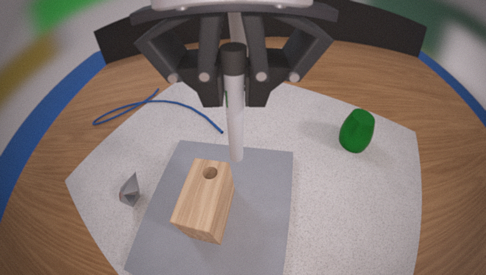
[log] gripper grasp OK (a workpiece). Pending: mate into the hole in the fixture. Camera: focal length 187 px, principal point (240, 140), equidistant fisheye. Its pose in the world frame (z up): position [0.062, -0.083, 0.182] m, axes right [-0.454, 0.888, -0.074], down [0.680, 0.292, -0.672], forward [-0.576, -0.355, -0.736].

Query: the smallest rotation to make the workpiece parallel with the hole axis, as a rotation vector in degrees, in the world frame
[5, -1, 0]
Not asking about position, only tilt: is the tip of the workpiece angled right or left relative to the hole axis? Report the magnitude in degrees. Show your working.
Tip at (236, 157)
50 mm back along its center line: (234, 111)
If it were straight, that would be at (229, 108)
The difference has a component of 4.4 px right
At about 1.61 px/mm, that's 4.4 / 1.61 = 2.7 mm
Its rear end leans asin(2.7 / 50) = 3° that way, so its tip points left
So: 3 degrees left
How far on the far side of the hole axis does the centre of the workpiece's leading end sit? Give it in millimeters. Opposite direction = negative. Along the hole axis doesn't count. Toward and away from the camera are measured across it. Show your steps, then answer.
Tip at (236, 157), hole at (210, 172)
Gap along the axis ≈ 2.9 mm
Pushed straight in, it lands at (236, 159)
Its miss has a component of 6.6 px farther from the camera
Scale that way ≈ 0.99 px/mm
Offset = 6.6 / 0.99 = 6.7 mm
So: +6.7
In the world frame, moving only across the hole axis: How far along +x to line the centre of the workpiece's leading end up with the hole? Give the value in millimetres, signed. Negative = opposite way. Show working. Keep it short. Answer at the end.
Move right ≈ -23.8 mm, along [-0.67, 0.74, 0.00]
Move farther from the camera ≈ -6.6 mm, along [-0.74, -0.67, 0.00]
x: -23.8 × -0.67 + -6.6 × -0.74 = 20.8 mm
So: +20.8
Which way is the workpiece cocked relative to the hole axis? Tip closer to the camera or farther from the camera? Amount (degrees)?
4 degrees farther
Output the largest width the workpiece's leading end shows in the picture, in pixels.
12
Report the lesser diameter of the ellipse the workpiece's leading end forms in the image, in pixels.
10
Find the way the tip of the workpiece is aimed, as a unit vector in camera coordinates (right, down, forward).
[0.00, 0.63, 0.78]
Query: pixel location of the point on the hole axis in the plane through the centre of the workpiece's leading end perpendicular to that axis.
(209, 170)
